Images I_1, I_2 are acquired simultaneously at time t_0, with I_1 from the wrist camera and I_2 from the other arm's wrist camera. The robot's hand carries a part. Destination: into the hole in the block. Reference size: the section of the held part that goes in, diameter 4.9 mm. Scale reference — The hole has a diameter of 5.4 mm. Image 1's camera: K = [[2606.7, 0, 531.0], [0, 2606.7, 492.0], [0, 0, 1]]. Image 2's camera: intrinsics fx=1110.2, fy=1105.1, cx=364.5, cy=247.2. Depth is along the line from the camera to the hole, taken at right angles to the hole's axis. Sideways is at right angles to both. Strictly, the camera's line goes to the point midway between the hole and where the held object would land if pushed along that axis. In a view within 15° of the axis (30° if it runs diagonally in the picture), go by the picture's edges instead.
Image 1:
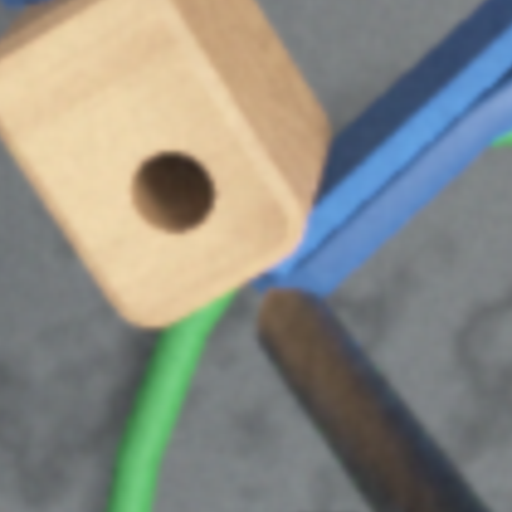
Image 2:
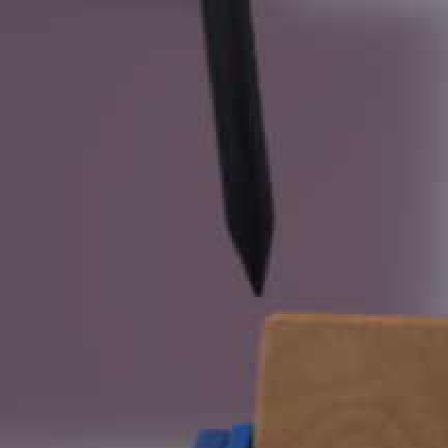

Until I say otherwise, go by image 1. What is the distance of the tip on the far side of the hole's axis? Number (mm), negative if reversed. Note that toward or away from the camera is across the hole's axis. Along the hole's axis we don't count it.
3.2

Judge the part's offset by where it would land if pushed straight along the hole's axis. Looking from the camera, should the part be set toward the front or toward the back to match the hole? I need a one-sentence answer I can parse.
It should be set toward the front.

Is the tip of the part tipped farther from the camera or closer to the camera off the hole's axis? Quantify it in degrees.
7° farther

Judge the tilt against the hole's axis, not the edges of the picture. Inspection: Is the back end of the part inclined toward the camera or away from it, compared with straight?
The back end is inclined 7° toward the camera.

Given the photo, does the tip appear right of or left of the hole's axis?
Right

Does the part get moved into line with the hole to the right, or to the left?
left

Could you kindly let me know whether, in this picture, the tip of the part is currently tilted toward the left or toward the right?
The tip is tilted toward the left.

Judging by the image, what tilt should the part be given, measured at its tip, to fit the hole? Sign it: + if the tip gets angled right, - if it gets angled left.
15°

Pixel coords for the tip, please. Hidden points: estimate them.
[270, 294]

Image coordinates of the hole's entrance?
[173, 192]

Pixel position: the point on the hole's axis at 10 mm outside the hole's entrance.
[151, 236]

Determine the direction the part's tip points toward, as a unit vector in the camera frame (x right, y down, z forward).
[-0.29, -0.34, 0.89]

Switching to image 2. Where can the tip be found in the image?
[259, 297]

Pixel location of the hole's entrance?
[344, 323]

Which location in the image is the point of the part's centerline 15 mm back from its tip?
[241, 145]

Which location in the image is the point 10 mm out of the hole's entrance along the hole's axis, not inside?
[351, 225]

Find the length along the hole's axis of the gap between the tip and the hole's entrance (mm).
1.9

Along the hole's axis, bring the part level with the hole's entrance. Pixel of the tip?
[257, 316]

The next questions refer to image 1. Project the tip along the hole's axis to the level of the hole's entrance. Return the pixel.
[273, 285]

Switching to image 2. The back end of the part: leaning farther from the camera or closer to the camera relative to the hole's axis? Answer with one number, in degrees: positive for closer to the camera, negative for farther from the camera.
13

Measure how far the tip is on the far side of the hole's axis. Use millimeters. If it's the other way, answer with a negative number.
-0.6

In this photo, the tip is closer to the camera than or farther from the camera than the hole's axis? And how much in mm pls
0.6 mm closer
